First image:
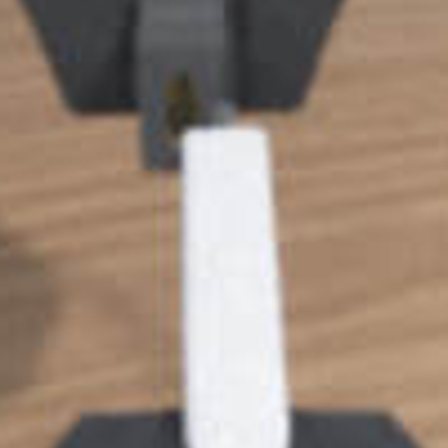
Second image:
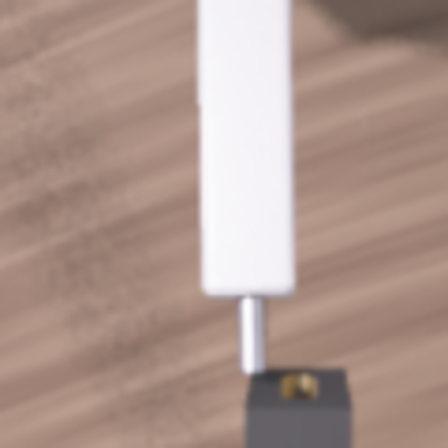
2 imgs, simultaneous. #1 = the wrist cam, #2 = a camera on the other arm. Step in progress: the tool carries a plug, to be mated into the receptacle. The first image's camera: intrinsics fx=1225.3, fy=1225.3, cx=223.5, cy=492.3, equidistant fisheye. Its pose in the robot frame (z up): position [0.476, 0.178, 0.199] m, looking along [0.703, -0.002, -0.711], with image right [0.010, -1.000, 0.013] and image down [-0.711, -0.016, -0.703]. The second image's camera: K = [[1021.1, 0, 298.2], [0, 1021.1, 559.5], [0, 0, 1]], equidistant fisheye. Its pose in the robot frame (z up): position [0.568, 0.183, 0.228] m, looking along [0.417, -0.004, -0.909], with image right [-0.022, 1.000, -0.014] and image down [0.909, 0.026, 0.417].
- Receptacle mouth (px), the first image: (182, 111)
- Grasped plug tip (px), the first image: (221, 130)
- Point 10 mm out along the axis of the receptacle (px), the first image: (180, 158)
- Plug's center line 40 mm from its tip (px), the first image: (235, 442)
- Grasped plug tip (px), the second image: (253, 372)
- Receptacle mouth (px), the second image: (298, 387)
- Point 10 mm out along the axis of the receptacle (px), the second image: (298, 278)
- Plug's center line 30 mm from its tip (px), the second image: (248, 55)
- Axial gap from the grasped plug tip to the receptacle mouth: 1.0 mm
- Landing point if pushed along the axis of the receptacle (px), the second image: (253, 382)
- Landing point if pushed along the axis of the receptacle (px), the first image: (221, 126)
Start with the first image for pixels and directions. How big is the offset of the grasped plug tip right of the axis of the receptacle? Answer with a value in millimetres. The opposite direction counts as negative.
4.2
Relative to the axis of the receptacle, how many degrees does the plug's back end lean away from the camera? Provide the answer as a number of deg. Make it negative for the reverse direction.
12
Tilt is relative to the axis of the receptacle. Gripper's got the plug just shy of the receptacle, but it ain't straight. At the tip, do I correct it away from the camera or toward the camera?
Away
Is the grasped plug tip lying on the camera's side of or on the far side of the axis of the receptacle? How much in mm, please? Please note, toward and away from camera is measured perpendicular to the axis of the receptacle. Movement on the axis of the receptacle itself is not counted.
Far side, 1.8 mm
